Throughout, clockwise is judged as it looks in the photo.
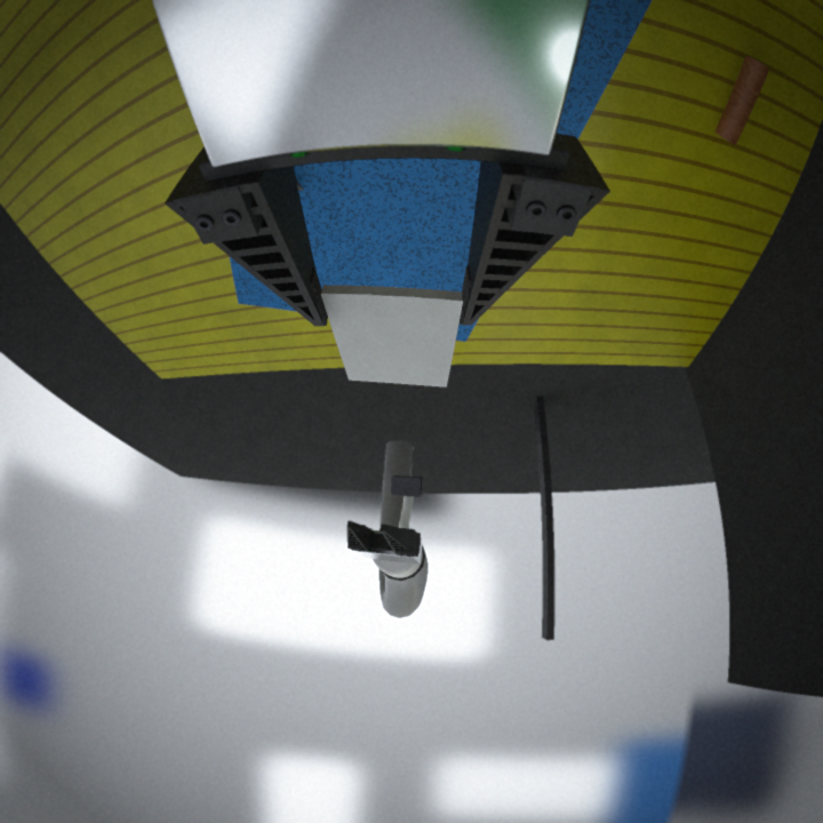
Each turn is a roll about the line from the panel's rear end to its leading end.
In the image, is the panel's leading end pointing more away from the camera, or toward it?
away

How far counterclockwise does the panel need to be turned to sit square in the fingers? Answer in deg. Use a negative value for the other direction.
5

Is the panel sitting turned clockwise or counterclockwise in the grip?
clockwise
